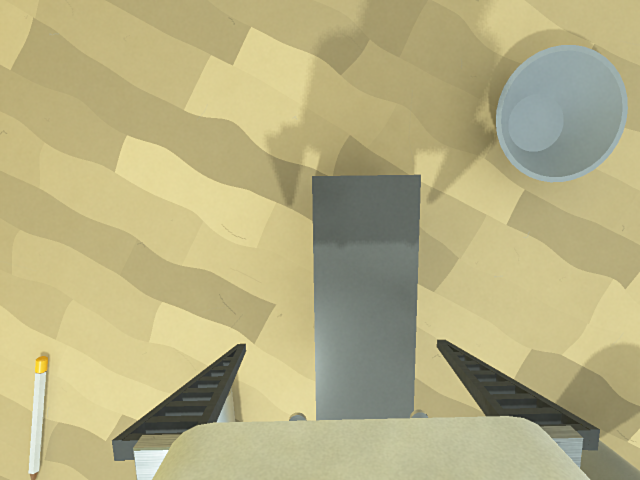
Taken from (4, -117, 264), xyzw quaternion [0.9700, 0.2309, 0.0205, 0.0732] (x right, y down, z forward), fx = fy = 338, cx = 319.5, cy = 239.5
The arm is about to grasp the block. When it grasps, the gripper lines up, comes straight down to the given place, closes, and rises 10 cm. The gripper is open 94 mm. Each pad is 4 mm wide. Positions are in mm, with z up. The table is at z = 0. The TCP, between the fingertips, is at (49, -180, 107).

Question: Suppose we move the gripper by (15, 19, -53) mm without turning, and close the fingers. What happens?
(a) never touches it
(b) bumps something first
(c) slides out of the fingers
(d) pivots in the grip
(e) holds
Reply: e

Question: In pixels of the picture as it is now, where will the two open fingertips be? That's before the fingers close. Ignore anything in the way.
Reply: (297, 293) and (443, 290)

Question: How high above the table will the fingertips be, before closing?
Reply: 54 mm

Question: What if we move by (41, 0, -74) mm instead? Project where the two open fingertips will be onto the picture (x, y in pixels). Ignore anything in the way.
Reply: (319, 323) and (450, 320)

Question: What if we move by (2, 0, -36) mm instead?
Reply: (262, 321) and (419, 317)

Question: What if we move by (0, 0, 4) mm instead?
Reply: (244, 350) and (439, 346)

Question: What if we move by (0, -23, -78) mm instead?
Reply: (254, 323) and (383, 321)

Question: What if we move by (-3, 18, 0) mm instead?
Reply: (255, 313) and (448, 309)

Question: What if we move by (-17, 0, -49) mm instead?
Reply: (237, 299) and (386, 296)

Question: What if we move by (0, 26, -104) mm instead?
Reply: (287, 258) and (407, 256)
